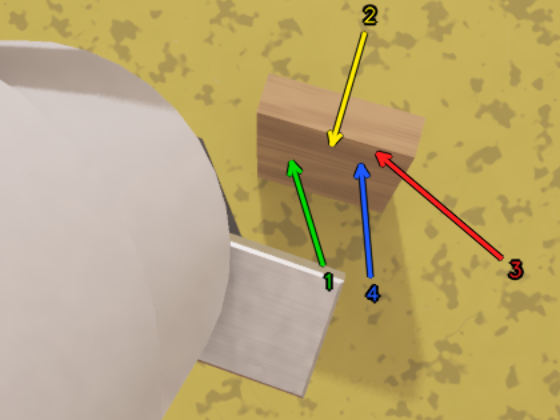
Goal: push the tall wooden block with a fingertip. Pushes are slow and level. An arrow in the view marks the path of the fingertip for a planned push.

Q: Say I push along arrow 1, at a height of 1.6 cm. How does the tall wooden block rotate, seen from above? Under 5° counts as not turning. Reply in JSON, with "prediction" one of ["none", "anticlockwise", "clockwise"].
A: {"prediction": "clockwise"}
